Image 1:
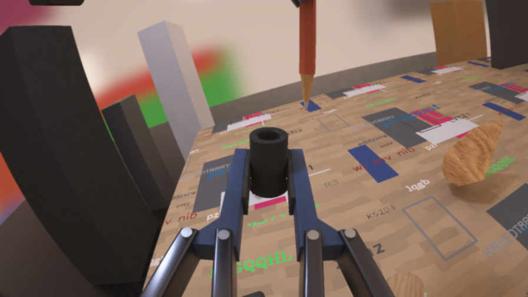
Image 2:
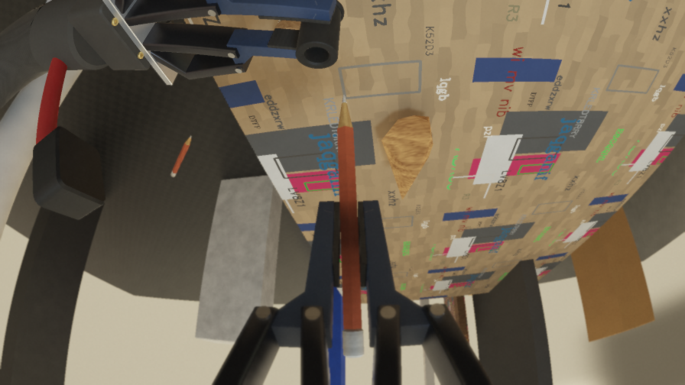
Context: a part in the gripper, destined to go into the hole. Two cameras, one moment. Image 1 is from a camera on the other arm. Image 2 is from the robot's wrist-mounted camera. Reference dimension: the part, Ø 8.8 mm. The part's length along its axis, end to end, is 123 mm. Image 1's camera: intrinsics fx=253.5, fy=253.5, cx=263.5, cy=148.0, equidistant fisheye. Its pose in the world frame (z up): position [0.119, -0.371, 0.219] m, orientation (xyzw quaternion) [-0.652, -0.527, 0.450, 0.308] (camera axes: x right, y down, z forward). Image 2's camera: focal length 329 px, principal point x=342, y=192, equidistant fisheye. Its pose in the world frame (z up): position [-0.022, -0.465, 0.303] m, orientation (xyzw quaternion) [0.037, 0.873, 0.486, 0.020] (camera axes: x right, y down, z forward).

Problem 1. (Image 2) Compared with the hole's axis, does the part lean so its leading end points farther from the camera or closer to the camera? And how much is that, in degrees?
1° farther
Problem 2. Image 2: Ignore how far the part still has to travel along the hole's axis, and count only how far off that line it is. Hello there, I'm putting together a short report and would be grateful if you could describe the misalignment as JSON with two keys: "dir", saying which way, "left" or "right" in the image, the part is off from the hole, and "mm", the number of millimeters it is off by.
{"dir": "right", "mm": 14.9}
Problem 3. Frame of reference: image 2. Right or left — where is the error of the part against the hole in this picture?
Right
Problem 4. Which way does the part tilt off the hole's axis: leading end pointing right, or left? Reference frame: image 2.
Left
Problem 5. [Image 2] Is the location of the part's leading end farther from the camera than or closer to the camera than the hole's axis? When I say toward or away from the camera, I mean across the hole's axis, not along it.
Farther
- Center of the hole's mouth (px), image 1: x=268, y=134
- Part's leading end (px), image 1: x=306, y=110
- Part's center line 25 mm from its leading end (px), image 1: x=307, y=64
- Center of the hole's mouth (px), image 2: x=316, y=56
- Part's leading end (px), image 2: x=343, y=95
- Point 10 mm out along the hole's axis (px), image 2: x=314, y=72
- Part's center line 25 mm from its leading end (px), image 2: x=345, y=139
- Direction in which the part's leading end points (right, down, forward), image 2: [-0.03, -0.95, 0.30]
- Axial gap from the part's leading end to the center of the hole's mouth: 8.7 mm
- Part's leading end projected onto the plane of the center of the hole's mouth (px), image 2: x=344, y=81
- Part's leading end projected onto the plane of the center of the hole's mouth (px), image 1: x=305, y=124
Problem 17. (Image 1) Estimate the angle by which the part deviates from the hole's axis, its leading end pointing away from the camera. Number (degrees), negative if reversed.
-5
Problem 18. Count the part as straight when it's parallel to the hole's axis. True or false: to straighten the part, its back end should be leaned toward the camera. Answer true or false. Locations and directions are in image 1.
true
